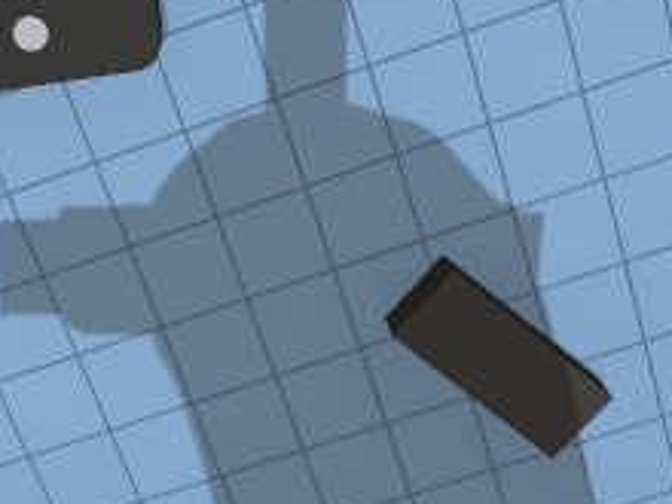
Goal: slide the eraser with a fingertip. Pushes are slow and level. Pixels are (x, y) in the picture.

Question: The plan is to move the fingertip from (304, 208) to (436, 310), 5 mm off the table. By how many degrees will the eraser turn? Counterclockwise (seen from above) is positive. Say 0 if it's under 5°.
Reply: 0
